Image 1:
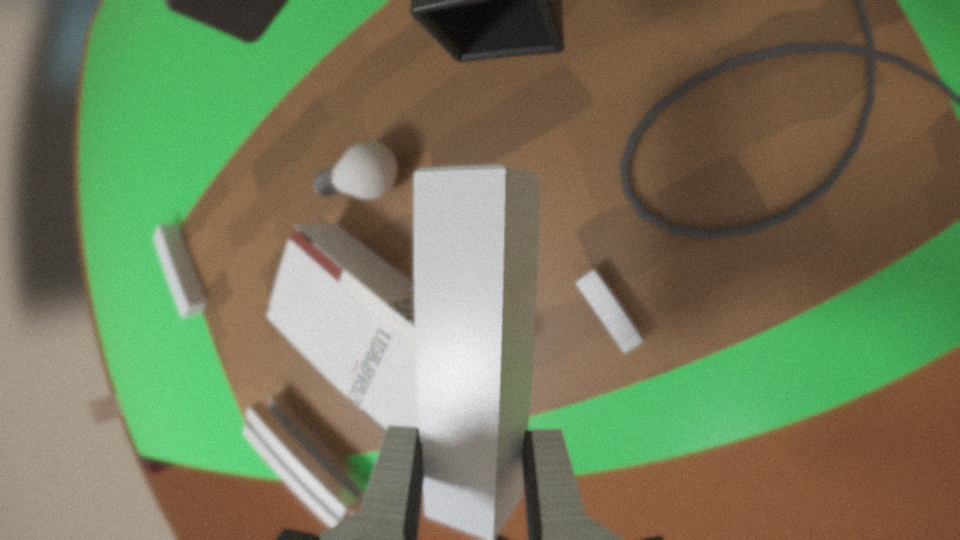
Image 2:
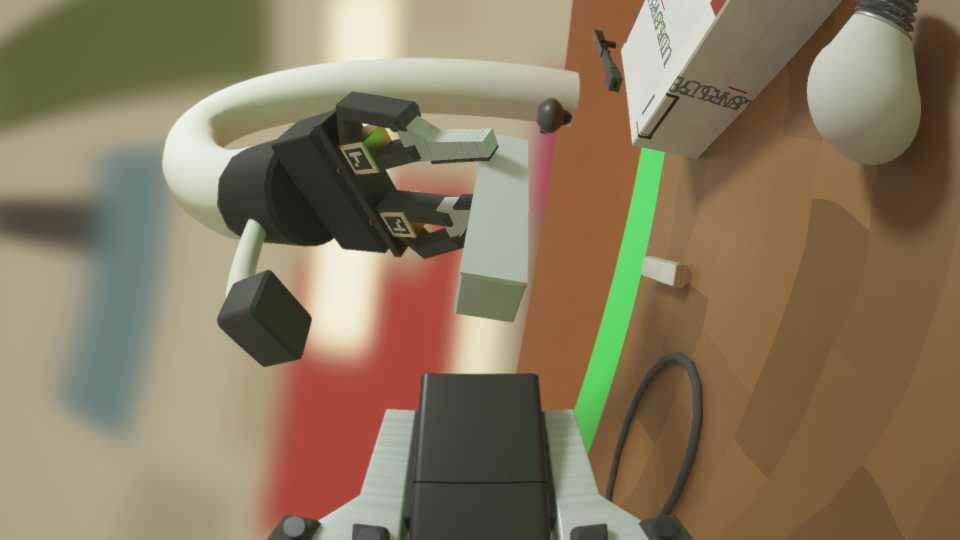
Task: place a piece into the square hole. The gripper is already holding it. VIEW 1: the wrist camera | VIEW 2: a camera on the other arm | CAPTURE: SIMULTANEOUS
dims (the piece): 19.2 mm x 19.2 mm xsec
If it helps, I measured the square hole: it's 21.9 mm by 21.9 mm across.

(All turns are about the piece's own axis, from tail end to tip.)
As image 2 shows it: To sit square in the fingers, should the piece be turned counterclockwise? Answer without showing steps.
Yes
